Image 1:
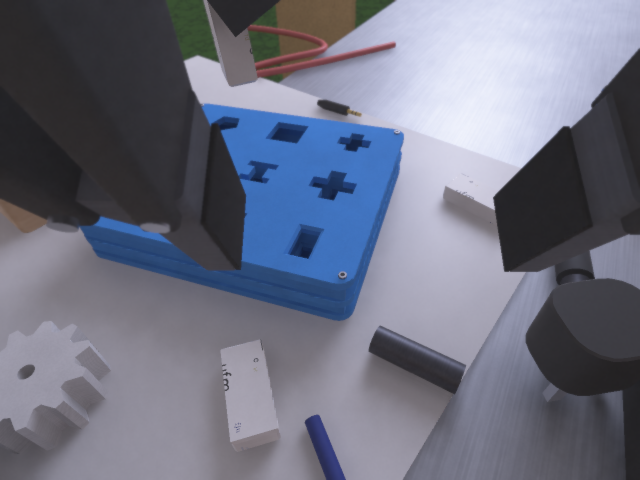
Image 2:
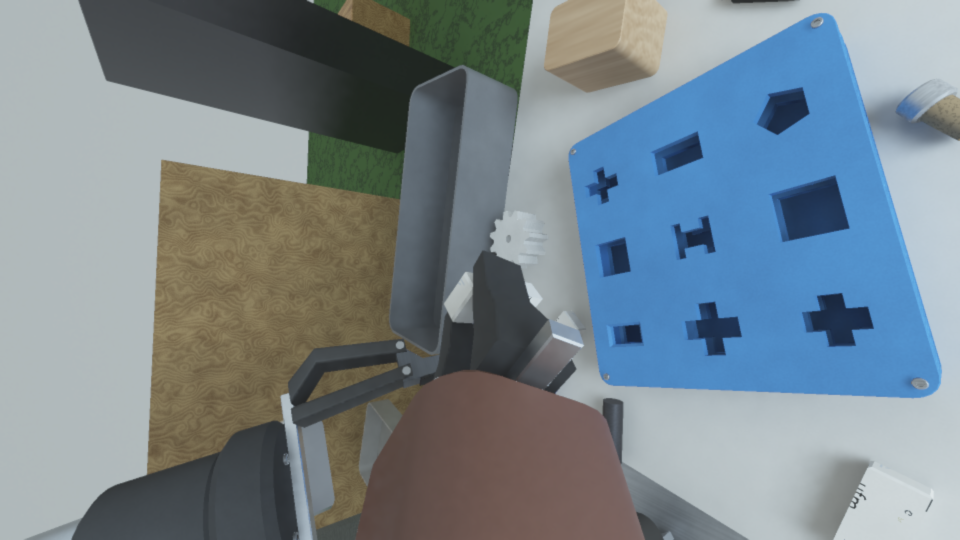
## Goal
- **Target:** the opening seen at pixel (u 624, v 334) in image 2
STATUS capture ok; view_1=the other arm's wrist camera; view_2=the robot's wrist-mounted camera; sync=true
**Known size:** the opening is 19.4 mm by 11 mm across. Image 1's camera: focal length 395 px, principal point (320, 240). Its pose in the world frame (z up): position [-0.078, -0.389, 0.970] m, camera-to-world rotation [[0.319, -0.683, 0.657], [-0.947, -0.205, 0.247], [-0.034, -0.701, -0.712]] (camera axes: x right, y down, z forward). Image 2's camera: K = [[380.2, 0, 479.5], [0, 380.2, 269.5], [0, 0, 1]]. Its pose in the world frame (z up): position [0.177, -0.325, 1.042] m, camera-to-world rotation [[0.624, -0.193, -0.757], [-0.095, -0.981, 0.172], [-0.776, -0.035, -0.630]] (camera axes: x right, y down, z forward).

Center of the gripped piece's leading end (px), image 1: (239, 77)
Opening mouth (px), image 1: (304, 240)
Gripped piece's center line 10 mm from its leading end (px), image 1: (233, 49)
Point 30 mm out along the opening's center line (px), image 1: (300, 194)
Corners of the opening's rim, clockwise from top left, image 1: (300, 226), (320, 230), (308, 256), (287, 252)
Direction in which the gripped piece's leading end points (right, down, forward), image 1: [0.11, 0.75, 0.65]
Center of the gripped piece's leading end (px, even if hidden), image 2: (526, 305)
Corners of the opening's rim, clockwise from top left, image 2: (608, 327), (637, 324), (641, 343), (611, 344)
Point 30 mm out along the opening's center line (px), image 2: (595, 338)
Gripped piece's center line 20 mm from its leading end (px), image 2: (497, 301)
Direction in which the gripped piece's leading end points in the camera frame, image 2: [0.75, 0.14, 0.65]
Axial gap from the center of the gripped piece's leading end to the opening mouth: 81 mm
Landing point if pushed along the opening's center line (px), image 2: (618, 302)
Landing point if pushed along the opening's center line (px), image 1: (267, 233)
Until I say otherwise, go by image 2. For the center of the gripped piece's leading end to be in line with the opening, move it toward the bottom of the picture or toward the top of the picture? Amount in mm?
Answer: Down, 20 mm
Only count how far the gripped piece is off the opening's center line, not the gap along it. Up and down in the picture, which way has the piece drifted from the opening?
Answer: Up
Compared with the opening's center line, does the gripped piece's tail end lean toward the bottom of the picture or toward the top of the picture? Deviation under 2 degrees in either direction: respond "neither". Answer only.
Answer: Up
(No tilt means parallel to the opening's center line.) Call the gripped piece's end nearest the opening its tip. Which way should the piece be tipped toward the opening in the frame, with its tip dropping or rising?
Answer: rising
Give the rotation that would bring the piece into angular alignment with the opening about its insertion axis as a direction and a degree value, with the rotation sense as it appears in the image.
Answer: clockwise 37 deg
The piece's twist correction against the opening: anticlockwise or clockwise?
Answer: The twist correction is clockwise.
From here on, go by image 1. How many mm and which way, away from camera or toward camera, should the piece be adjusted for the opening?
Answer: 9 mm toward the camera.
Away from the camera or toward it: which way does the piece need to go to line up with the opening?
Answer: toward
